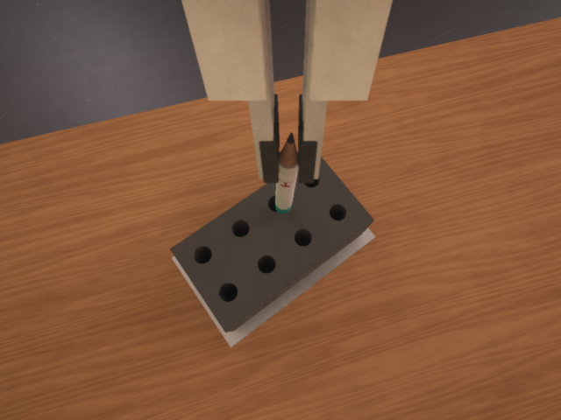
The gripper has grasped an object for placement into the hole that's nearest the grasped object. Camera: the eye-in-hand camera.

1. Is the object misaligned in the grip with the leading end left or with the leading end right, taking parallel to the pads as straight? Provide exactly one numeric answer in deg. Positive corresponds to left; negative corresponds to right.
3.0
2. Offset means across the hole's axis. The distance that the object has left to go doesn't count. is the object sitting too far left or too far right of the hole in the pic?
too far right
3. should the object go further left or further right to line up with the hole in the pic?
further left
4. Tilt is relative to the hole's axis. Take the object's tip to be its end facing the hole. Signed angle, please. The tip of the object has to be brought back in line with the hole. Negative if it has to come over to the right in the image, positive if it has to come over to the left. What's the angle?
-1.6°
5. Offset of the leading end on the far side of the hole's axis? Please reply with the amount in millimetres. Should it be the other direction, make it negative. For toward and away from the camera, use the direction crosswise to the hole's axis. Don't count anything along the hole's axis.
-3.5
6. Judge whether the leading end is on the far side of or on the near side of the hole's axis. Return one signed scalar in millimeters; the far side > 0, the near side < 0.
-3.5
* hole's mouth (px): (276,203)
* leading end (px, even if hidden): (283,206)
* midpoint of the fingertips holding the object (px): (288,159)
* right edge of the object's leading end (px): (289,206)
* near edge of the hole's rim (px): (276,211)
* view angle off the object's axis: 17.9°
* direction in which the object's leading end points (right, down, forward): [-0.05, 0.29, 0.96]
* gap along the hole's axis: 4.5 mm
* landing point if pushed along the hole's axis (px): (283,208)
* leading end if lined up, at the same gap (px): (276,201)
